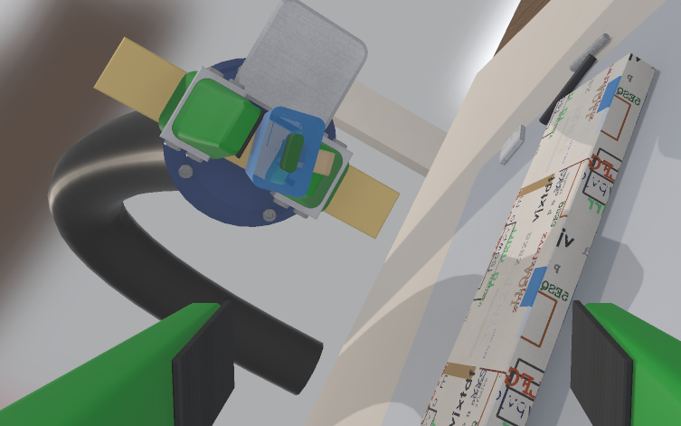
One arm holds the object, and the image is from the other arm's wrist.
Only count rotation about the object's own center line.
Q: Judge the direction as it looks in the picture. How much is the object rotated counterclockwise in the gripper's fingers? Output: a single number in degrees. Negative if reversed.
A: 14
